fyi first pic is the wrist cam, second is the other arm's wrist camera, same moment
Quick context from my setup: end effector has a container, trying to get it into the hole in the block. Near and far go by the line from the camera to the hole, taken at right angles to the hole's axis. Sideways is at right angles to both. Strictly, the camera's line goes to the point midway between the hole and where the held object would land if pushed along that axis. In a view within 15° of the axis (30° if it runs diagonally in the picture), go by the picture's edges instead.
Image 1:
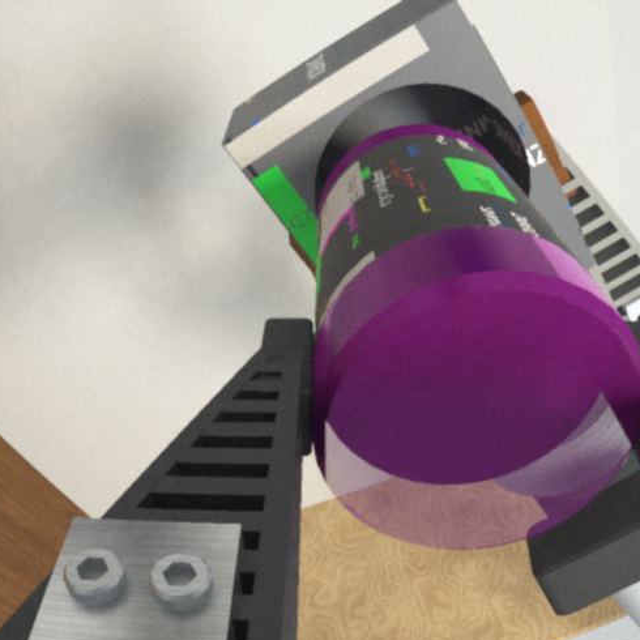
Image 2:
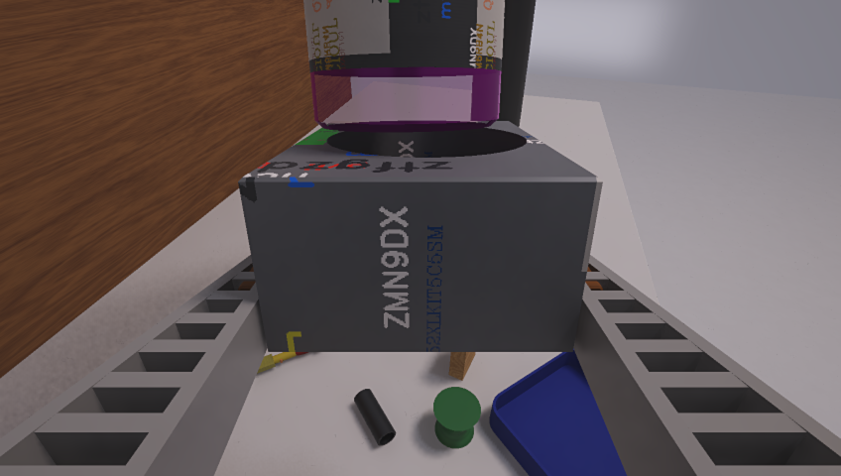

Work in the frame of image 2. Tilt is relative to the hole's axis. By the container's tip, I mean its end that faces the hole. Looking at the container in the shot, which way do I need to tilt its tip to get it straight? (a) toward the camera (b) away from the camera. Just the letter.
b

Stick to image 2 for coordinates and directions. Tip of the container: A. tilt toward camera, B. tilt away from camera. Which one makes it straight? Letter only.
B

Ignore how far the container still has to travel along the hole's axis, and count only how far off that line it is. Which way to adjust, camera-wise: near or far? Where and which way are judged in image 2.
Far.

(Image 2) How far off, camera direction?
4 mm too close to the camera.

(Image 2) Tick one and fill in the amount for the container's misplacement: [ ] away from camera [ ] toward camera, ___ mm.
Toward camera, 4 mm

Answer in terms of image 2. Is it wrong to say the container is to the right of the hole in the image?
Yes

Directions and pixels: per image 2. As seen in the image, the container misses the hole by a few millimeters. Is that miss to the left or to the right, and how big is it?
To the left, 6 mm

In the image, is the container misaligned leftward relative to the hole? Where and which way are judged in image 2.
Yes
